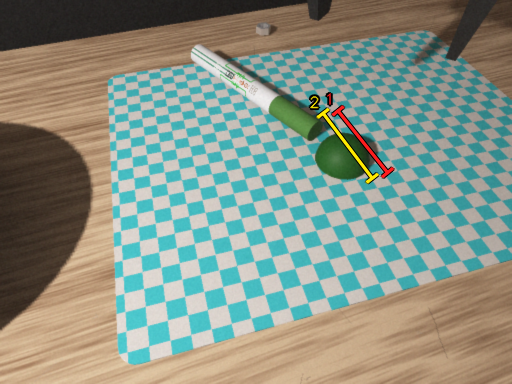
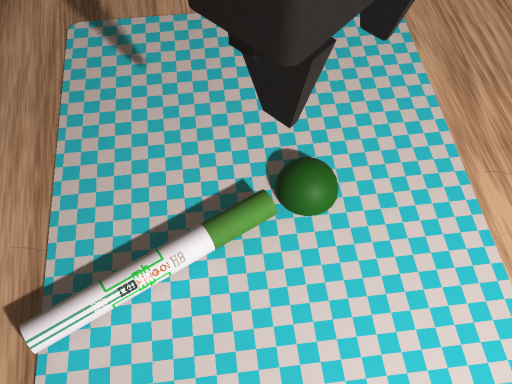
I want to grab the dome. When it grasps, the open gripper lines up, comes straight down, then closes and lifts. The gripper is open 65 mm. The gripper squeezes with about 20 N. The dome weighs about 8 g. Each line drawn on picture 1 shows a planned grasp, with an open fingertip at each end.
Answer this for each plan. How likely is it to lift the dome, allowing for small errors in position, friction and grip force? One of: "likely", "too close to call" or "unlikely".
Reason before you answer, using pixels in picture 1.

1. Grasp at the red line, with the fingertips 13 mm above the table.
Open fingertips: (338, 110) and (387, 172)
Way in: clear.
The fingers overlap it by 4 mm from their tips.
They meet a corner or a slope.
That's too steep for friction to hold.
Answer: unlikely
